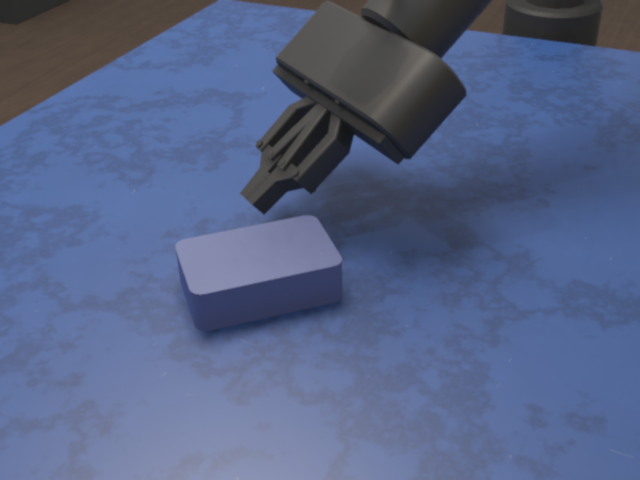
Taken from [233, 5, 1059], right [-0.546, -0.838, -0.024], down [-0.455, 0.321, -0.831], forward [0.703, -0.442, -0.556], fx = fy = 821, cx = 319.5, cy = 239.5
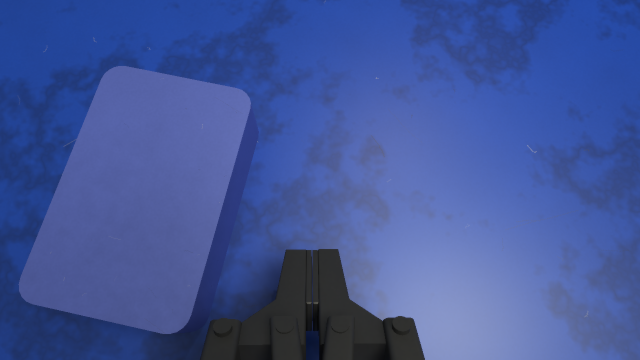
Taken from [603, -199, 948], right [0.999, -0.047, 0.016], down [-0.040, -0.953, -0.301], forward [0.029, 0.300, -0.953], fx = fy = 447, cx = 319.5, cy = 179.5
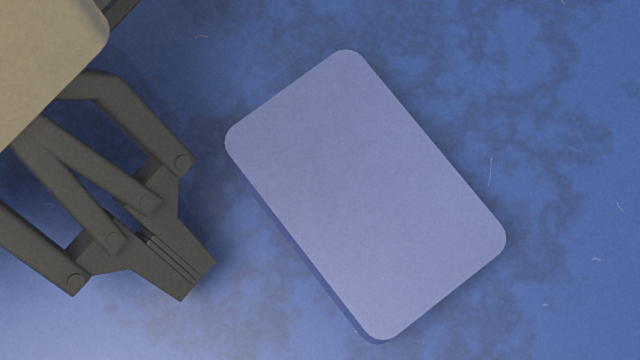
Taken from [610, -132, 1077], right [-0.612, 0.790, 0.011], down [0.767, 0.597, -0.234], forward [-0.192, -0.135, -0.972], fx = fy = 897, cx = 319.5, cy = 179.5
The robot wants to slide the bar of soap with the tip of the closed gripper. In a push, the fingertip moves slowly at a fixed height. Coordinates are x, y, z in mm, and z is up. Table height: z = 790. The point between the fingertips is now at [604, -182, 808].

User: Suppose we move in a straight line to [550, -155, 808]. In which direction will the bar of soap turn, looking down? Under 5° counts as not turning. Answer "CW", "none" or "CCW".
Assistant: none

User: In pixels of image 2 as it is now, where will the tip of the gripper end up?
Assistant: [141, 188]

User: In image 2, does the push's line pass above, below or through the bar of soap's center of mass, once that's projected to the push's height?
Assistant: Through it
